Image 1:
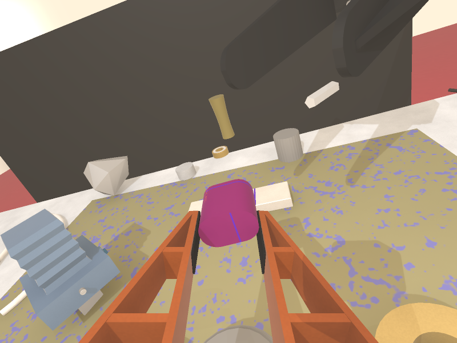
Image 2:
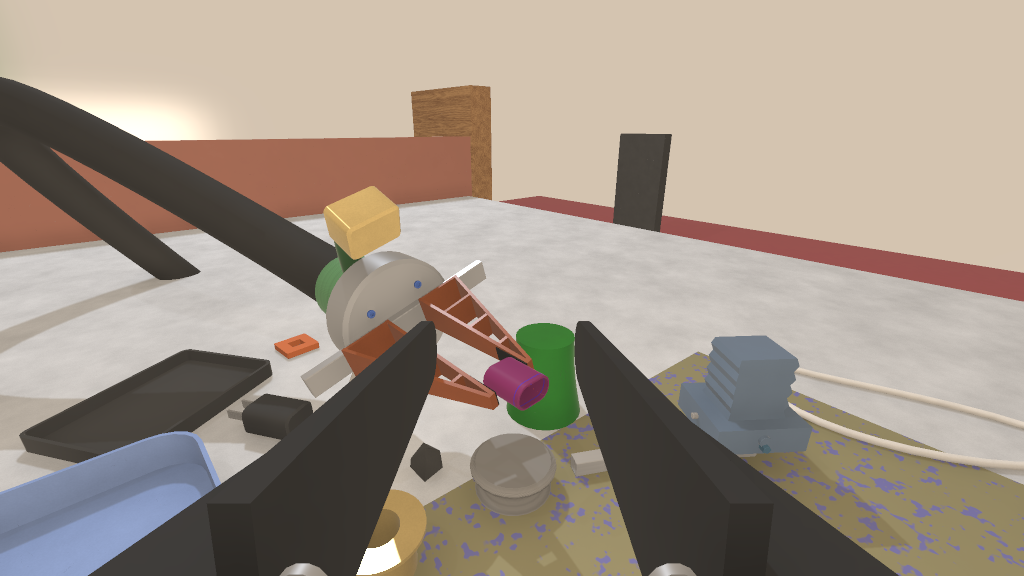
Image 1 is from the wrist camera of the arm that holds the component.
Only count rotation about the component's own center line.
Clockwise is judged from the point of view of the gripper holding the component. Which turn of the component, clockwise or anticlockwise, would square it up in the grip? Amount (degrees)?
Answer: Clockwise, 17°
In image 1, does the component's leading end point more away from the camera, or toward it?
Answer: Away
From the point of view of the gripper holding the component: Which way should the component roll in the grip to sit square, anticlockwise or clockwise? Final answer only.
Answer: Clockwise
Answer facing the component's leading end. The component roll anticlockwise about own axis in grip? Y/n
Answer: No
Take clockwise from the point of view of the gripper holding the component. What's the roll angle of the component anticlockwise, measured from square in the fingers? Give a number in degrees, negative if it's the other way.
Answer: +17
